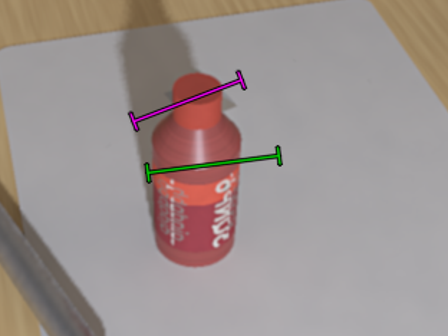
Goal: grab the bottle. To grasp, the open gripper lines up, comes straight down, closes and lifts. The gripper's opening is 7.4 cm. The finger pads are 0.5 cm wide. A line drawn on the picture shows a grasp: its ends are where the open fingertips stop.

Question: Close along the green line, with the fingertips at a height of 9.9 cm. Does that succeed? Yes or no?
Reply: No
